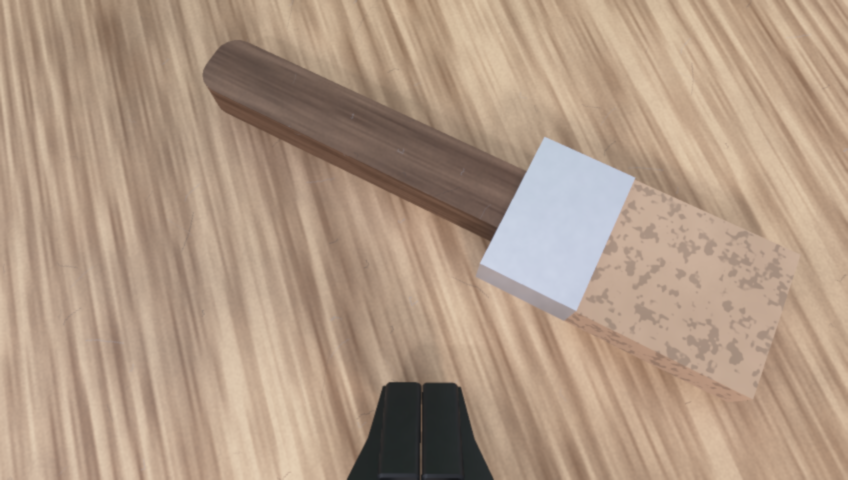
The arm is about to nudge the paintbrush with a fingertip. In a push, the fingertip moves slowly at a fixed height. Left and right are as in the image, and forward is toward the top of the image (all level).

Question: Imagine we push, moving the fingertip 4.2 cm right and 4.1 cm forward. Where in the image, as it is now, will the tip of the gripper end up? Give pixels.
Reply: (583, 239)

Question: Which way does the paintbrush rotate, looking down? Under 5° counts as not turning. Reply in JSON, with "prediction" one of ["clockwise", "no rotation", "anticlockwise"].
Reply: {"prediction": "anticlockwise"}

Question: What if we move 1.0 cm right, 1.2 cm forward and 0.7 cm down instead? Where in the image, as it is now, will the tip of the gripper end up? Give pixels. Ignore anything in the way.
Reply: (459, 354)

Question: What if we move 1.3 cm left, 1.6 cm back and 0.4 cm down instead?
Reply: (365, 471)

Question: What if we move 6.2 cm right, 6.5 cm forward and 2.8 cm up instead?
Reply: (692, 99)

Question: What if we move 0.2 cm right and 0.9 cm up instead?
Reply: (428, 400)
